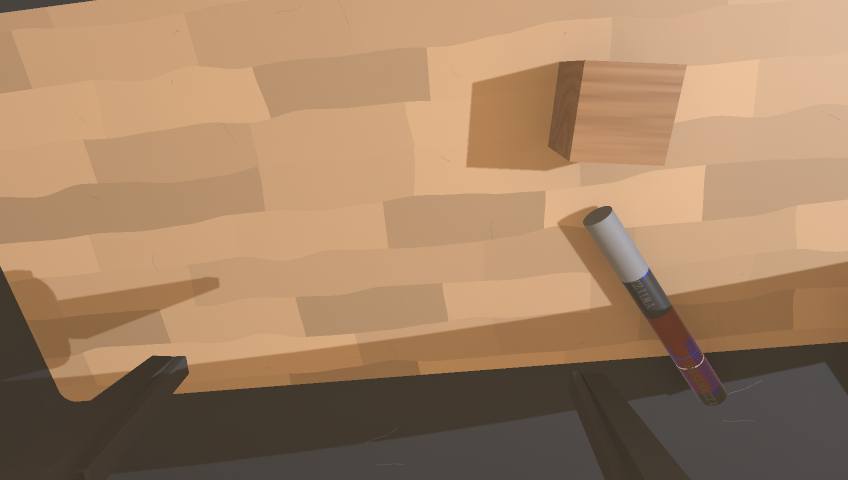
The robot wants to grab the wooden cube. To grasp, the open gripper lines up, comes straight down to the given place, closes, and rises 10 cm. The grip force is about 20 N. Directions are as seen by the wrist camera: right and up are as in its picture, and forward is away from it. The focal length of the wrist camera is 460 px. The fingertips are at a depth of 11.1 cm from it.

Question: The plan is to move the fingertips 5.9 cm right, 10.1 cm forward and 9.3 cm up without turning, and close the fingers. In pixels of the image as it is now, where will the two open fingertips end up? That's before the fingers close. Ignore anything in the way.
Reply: (427, 103) and (627, 109)

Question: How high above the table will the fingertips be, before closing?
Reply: 1.8 cm

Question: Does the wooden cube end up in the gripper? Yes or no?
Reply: No

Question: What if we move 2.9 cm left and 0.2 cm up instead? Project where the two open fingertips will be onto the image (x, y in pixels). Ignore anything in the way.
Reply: (69, 356) and (447, 371)

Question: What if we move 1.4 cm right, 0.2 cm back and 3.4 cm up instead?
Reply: (241, 223) and (628, 237)

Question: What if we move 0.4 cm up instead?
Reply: (188, 347) and (568, 362)
